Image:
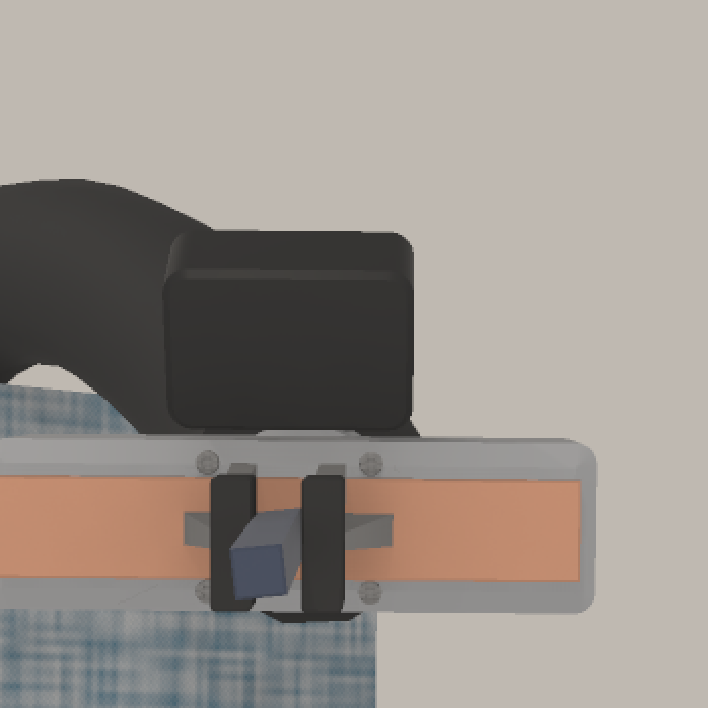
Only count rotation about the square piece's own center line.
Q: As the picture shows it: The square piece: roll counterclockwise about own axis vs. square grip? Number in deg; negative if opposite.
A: +6.3
